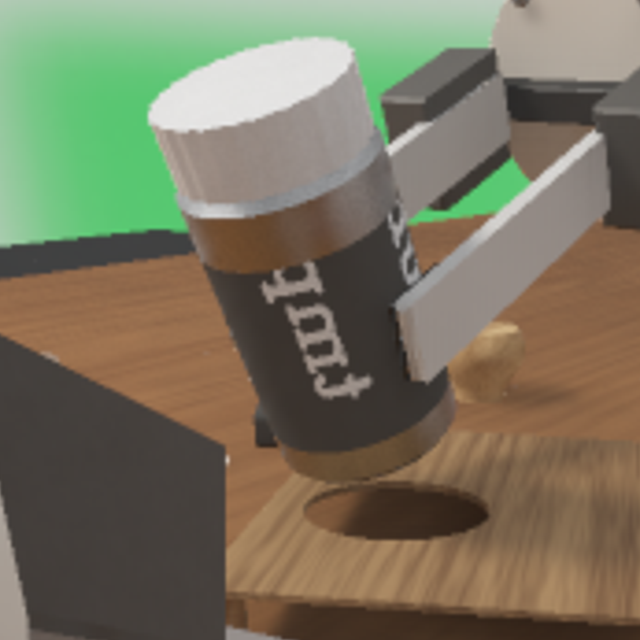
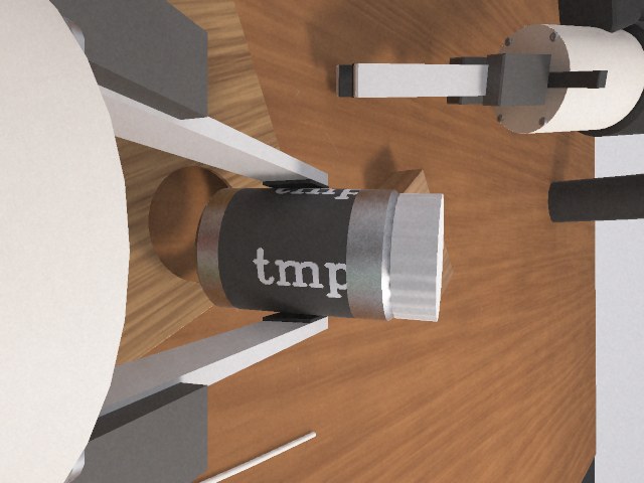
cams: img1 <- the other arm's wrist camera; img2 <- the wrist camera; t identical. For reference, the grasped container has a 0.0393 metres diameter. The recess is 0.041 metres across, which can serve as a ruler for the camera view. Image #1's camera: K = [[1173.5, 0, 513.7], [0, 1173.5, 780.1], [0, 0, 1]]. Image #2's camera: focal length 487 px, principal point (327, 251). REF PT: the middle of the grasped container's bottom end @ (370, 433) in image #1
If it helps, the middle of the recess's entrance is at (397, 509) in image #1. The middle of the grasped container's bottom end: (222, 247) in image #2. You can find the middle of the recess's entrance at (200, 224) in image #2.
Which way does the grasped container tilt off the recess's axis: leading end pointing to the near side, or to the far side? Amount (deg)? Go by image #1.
far side, 17°

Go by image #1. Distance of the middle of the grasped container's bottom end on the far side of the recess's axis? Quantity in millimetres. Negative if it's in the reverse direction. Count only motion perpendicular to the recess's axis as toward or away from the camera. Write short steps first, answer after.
Image #1: leading end at (370, 433), recess at (397, 509)
Image #2: leading end at (222, 247), recess at (200, 224)
Let g be the gap along the axis, d the offset away from image #1's camera, and s the offset to the right in image #1
s ≈ -5.3 mm
In image #1 it looks 16.1 mm out along the axis: 0.95 g + 0.31 d = 16.1
In image #2 it looks 6.6 mm out along the axis: 0.61 g - 0.67 d - 0.42 s = 6.6
Solving: g = 14.7 mm, d = 6.9 mm
So: 6.9

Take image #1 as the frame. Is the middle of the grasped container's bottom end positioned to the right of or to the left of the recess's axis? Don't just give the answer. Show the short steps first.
Leading end at (370, 433), recess at (397, 509)
Gap along the axis ≈ 14.7 mm
Pushed straight in, it lands at (372, 499)
Its miss has a component of 24.2 px left
Scale that way ≈ 4.54 px/mm
Offset = 24.2 / 4.54 = 5.3 mm
So: left
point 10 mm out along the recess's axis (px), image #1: (396, 463)
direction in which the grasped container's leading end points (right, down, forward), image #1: [0.20, 0.64, 0.74]
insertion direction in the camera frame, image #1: [-0.03, 0.86, 0.51]
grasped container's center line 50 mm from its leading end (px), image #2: (371, 254)
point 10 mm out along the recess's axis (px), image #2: (219, 223)
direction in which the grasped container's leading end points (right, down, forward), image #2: [-0.96, -0.04, 0.27]
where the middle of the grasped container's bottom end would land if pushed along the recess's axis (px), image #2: (195, 247)
